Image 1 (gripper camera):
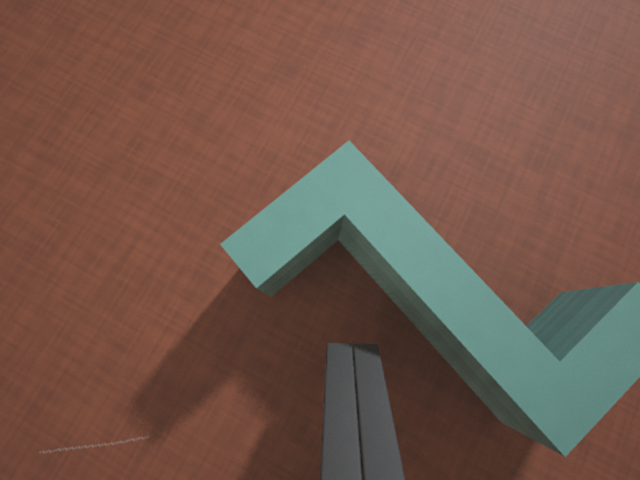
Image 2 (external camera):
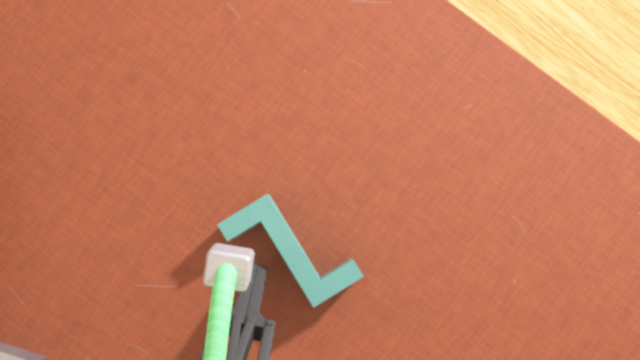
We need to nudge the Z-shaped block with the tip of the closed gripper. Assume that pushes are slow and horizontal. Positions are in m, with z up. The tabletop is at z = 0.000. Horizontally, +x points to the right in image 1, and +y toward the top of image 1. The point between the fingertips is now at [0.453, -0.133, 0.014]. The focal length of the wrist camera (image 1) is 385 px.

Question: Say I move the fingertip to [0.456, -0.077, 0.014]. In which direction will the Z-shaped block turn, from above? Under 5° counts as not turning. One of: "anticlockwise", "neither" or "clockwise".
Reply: clockwise
